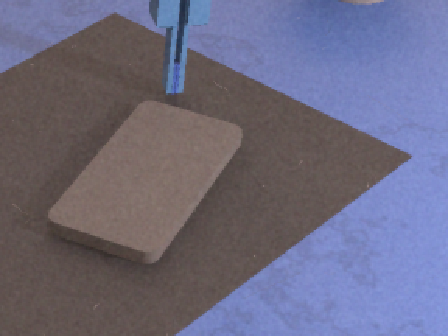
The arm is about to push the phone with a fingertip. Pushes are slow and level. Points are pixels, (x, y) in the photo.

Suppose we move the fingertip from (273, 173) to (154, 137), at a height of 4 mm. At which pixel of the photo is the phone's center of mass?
(148, 177)

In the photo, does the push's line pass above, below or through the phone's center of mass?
Above it

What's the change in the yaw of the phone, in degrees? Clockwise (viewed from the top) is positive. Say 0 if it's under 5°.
-33
